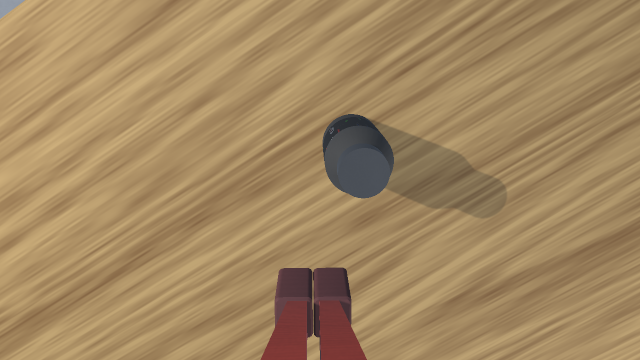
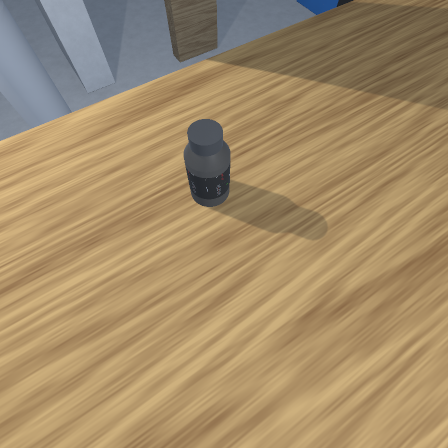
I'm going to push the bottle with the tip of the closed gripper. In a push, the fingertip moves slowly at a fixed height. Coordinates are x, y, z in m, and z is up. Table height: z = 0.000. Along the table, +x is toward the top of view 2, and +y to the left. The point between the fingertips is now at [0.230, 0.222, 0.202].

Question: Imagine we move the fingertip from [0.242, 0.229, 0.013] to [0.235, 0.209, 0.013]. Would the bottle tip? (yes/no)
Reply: no
